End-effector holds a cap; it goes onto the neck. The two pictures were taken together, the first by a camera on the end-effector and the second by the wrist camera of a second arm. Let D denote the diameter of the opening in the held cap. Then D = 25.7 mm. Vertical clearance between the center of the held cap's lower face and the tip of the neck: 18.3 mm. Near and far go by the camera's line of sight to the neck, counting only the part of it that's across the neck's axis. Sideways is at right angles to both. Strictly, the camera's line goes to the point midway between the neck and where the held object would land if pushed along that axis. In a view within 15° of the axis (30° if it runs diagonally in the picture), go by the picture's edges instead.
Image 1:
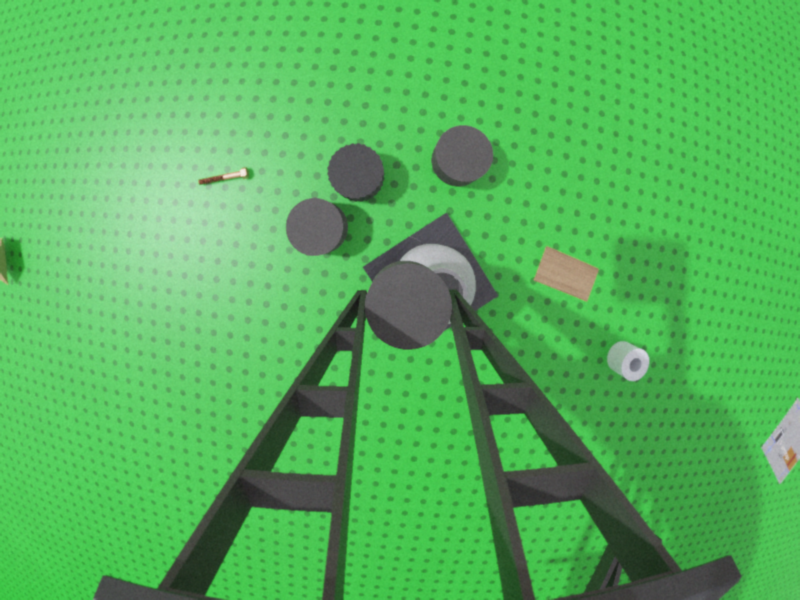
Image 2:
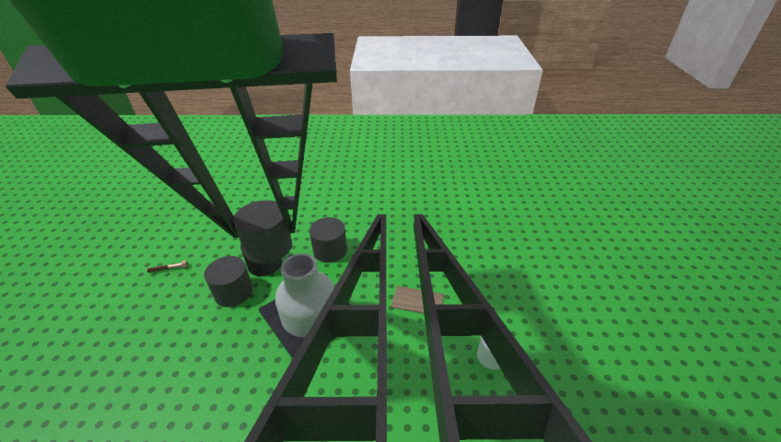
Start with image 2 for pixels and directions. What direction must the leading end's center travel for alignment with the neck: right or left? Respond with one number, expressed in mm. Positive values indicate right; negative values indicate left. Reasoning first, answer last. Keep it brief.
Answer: Leading end at [268, 247], neck at [298, 265]
Gap along the axis ≈ 18.3 mm
Pushed straight on, it lands at [274, 266]
Its miss has a component of 24.3 px left
Scale that way ≈ 1.54 px/mm
Offset = 24.3 / 1.54 = 15.8 mm
Final answer: 15.8
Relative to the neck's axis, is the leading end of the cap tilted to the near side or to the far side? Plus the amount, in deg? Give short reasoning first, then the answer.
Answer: If it were straight, the cap would be seen about 48° from end-on
It's seen about 49° from end-on
Its tail end leans 49 - 48 = 1° to the far side, so its leading end points to the near side
Final answer: Near side, 1 degree
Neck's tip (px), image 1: [441, 294]
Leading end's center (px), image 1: [406, 297]
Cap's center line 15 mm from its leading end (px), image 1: [407, 302]
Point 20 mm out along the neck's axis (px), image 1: [447, 301]
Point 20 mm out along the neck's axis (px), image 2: [294, 244]
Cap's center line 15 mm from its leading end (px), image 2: [263, 229]
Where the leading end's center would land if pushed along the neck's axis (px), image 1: [404, 291]
